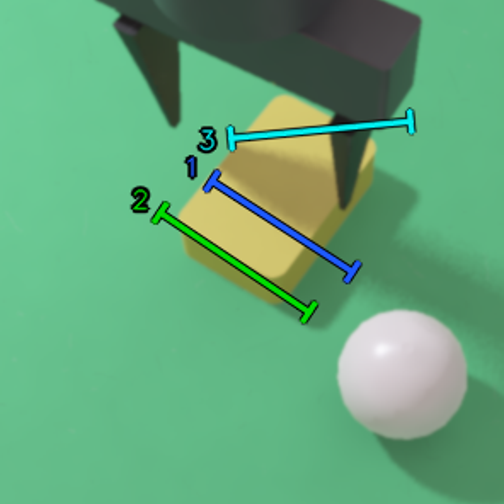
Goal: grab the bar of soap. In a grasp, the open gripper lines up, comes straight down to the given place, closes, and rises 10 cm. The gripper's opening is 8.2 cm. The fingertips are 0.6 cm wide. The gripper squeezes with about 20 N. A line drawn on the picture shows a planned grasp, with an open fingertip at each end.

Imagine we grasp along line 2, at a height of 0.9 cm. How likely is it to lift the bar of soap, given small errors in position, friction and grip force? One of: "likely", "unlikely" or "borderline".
likely
